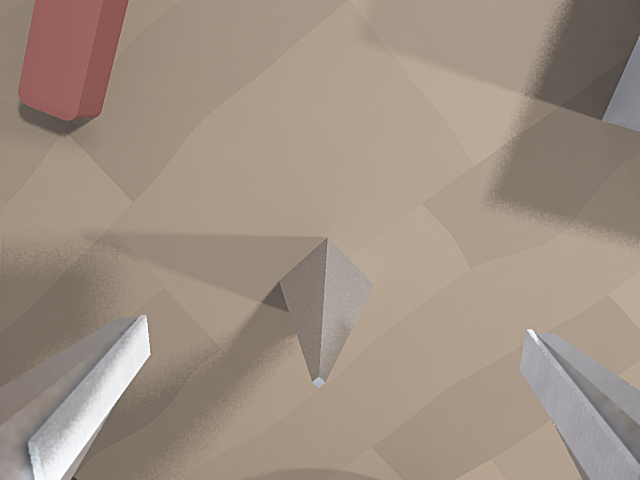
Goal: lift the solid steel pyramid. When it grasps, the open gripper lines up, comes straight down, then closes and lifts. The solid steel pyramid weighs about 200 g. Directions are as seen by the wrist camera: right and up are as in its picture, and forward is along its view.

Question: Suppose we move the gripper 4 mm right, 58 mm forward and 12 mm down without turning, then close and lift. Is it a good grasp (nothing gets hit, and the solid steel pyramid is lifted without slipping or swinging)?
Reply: Yes

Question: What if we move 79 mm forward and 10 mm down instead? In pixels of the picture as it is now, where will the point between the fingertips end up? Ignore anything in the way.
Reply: (327, 324)

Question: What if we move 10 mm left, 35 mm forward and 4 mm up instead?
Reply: (296, 301)

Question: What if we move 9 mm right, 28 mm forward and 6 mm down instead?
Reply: (362, 342)
